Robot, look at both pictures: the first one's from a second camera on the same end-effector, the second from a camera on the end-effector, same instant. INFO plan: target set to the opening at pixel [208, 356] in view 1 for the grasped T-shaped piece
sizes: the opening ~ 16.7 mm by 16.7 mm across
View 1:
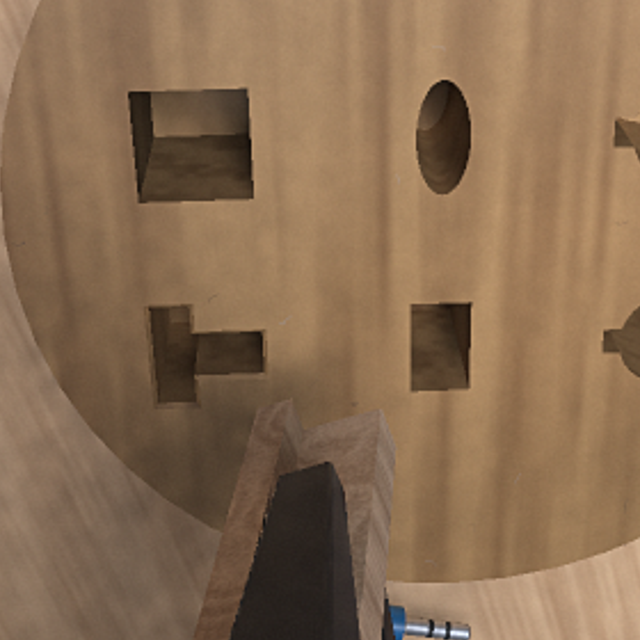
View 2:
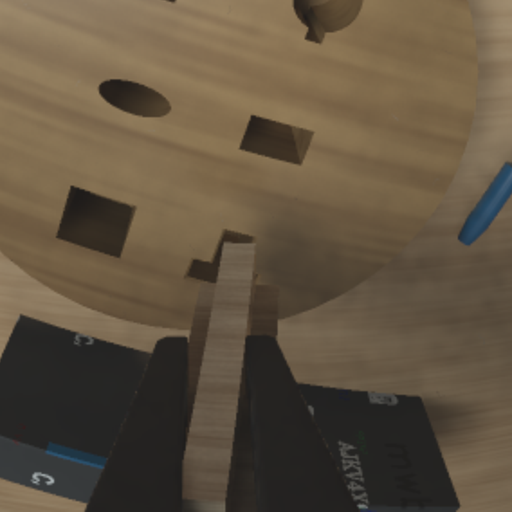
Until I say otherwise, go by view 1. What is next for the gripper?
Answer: Tilt the grasped T-shaped piece's back end 7° right and 4° to the far side, pivoting on its tip. Turn it 18° clockwise, as seen from its back end. Move the grasped T-shaped piece 17.7 mm left and 4.9 mm to the far side. Then push it straight in.
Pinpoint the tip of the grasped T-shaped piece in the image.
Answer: (333, 443)
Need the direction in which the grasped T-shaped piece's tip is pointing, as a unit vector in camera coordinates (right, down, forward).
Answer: [0.07, -0.41, 0.91]
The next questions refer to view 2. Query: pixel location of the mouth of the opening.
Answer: (229, 261)
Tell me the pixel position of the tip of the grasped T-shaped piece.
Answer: (239, 273)
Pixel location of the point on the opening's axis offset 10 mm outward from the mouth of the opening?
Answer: (229, 283)
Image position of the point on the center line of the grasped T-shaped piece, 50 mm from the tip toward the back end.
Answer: (209, 480)
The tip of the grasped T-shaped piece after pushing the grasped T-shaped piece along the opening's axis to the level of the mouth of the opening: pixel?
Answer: (237, 198)
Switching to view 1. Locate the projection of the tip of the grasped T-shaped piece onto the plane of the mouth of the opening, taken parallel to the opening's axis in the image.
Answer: (325, 329)
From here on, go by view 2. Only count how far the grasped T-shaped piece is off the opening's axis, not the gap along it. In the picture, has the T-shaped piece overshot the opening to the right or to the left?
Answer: It has overshot to the right.
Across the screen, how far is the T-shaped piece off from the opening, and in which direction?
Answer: 2.3 mm to the right
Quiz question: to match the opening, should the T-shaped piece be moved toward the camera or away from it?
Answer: Away from it
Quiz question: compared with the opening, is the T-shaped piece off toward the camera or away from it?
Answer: Toward it
